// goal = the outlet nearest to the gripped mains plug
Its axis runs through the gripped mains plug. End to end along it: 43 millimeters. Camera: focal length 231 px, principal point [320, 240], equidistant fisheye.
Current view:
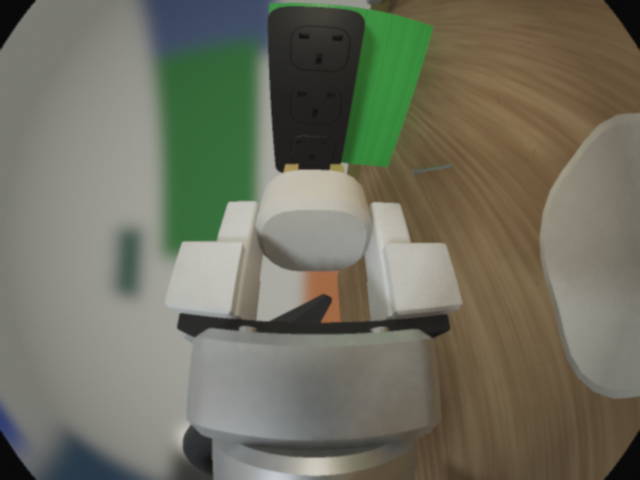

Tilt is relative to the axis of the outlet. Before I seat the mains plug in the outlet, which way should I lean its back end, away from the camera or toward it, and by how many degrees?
Away from the camera, by 10 degrees.

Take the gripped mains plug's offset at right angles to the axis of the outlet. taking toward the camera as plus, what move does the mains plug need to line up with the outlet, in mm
+3.4 mm
